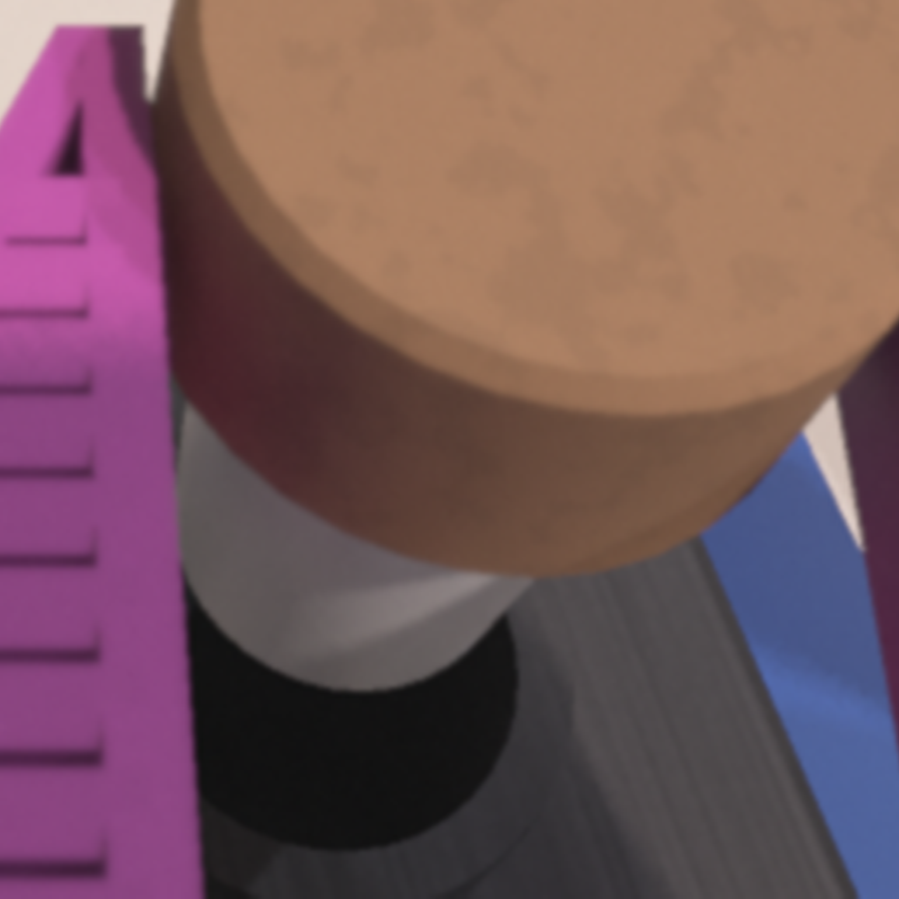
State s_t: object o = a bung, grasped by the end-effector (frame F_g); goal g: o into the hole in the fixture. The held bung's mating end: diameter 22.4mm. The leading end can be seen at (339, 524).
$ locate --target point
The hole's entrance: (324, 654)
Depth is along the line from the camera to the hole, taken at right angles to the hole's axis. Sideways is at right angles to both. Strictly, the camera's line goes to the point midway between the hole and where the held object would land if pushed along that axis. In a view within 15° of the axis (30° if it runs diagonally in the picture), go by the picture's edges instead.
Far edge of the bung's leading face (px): (380, 385)
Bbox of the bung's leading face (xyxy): [174, 374, 506, 689]
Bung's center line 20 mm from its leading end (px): (420, 355)
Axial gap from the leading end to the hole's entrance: 9.9 mm
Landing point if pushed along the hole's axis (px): (321, 591)
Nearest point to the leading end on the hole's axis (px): (343, 590)

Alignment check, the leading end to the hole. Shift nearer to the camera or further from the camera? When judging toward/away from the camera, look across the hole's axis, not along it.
Nearer

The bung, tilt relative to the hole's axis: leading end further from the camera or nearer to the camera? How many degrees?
Nearer, 2°

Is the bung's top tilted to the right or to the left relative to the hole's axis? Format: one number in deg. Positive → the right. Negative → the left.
4

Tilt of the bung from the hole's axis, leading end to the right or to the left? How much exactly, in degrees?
Left, 4°
